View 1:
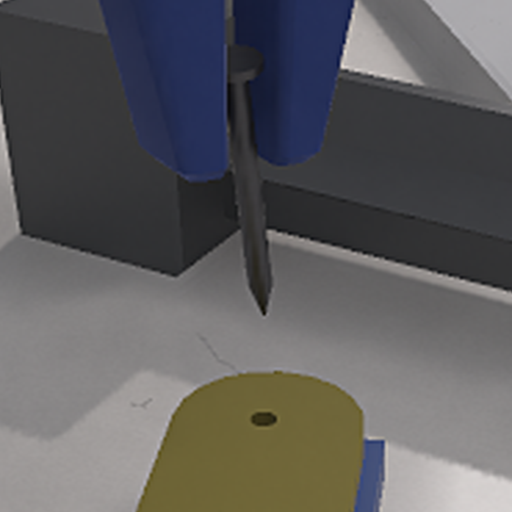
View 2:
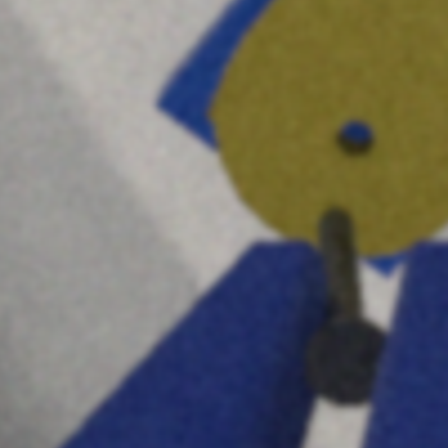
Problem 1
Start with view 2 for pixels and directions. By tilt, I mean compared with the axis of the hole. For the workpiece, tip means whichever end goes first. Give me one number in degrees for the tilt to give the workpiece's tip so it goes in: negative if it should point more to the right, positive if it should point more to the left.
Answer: -6°

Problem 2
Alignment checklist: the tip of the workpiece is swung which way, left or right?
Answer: left

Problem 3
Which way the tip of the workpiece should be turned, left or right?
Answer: It should be turned to the right.

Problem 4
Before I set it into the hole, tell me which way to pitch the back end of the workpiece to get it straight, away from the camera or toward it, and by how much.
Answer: Away from the camera by 4°

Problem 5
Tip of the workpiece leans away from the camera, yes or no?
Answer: Yes

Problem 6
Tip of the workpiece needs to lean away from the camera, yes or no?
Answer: No

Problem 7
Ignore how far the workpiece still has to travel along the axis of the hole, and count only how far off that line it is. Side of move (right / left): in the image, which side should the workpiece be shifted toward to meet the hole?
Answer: Right

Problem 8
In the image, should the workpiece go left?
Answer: No

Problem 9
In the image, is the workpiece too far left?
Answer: Yes
